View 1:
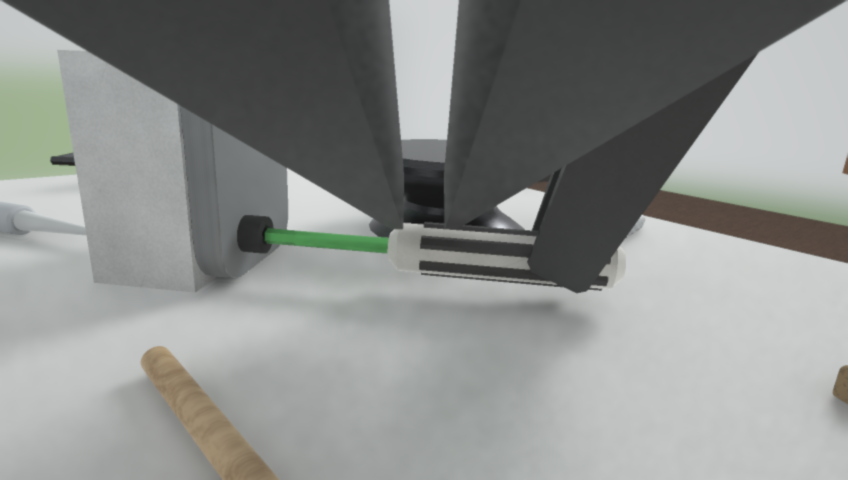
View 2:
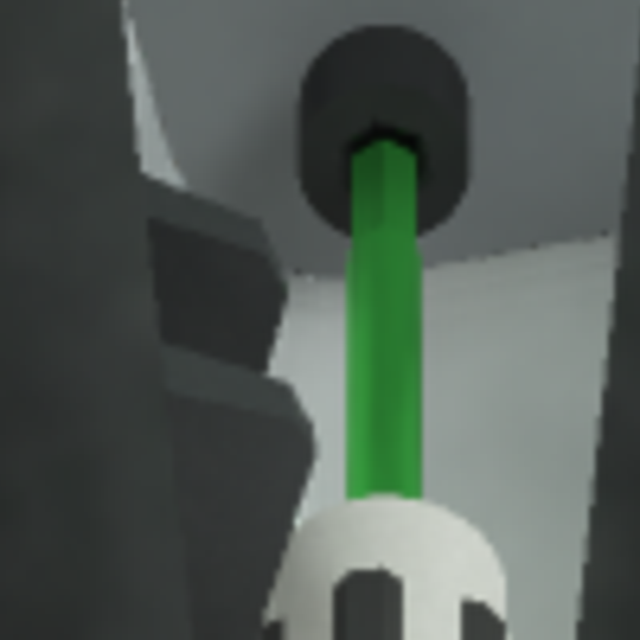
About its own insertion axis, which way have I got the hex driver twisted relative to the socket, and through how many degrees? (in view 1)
Clockwise, through 12 degrees.

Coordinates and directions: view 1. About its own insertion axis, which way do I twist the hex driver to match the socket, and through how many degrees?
Counterclockwise, through 12 degrees.

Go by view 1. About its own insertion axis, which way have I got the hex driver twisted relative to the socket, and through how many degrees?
Clockwise, through 12 degrees.
